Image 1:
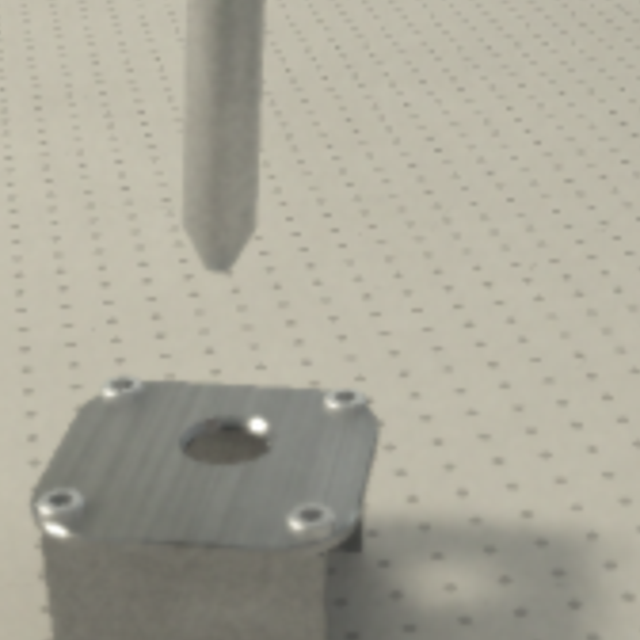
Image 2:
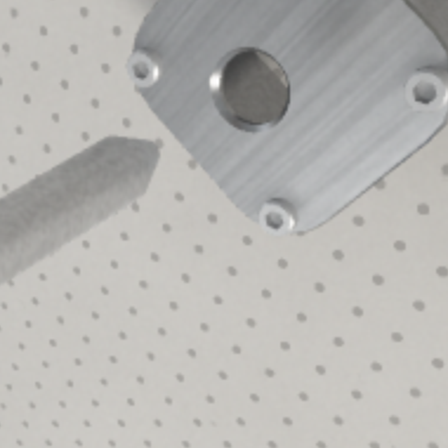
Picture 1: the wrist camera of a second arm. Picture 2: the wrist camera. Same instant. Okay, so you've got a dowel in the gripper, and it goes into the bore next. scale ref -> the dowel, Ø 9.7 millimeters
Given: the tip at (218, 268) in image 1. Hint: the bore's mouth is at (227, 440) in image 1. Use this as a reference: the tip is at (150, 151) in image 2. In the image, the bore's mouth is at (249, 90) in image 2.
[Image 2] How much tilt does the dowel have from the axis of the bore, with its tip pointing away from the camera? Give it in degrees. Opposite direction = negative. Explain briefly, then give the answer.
Tip at (150, 151)
20 mm back along its center line: (46, 214)
If it were straight, that would be at (60, 207)
The difference has a component of 17.5 px away from the camera
At about 5.4 px/mm, that's 17.5 / 5.4 = 3.2 mm
Its tail end leans asin(3.2 / 20) = 9° that way, so its tip points towards the camera
So: -9
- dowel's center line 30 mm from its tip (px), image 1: (225, 36)
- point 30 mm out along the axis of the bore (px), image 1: (215, 240)
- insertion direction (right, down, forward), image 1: [-0.02, 0.87, 0.50]
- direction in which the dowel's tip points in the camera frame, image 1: [-0.08, 0.93, 0.36]
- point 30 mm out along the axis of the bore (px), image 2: (134, 162)
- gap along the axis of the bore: 26.2 mm
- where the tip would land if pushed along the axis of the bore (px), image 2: (249, 89)
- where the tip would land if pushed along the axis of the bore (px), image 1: (228, 440)
